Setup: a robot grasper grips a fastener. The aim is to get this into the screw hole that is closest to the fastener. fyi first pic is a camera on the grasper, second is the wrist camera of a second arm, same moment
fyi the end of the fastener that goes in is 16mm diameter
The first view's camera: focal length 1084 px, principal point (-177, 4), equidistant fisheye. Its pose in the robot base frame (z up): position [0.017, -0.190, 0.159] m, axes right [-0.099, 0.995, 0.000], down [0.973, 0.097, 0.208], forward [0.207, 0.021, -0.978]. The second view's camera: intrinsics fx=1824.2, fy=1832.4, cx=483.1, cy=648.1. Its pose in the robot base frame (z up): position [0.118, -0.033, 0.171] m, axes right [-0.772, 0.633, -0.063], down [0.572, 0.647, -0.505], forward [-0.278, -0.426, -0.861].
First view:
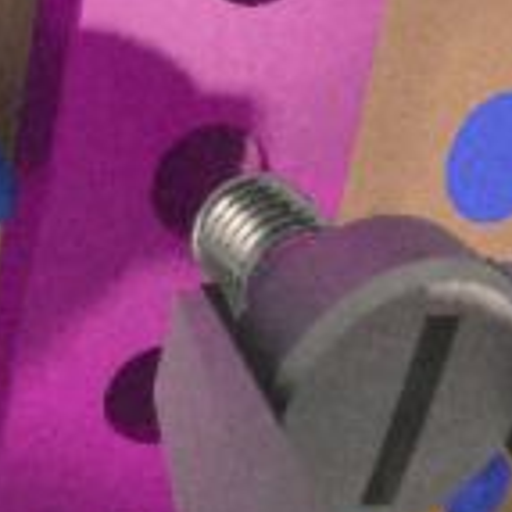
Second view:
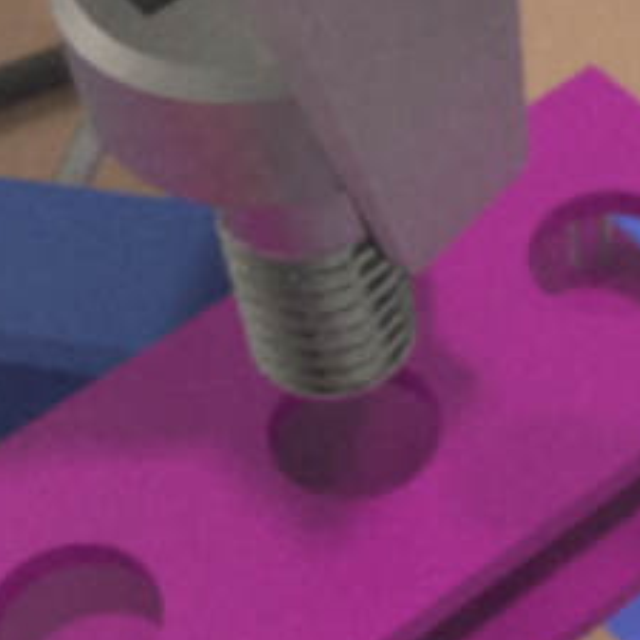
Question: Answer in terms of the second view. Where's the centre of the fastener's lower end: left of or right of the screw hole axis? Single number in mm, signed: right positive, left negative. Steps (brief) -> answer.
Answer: Leading end at (333, 336), screw hole at (354, 426)
Gap along the axis ≈ 14.1 mm
Pushed straight in, it lands at (352, 429)
Its miss has a component of 2.6 px left
Scale that way ≈ 10.07 px/mm
Offset = 2.6 / 10.07 = 0.3 mm
=> -0.3
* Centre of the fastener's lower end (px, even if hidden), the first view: (248, 227)
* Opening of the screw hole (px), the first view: (211, 184)
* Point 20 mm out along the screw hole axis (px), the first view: (265, 244)
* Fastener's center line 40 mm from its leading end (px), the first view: (390, 392)
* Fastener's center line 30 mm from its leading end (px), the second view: (282, 87)
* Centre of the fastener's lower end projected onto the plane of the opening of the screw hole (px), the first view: (211, 187)
